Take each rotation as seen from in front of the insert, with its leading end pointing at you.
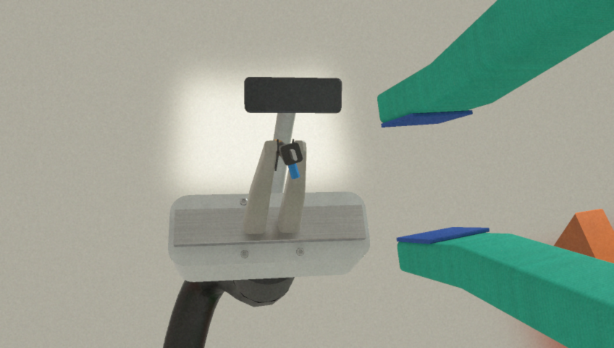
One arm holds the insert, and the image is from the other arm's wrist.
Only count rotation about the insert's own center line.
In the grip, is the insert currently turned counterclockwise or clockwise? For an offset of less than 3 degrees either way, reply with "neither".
counterclockwise

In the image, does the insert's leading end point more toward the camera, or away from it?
toward
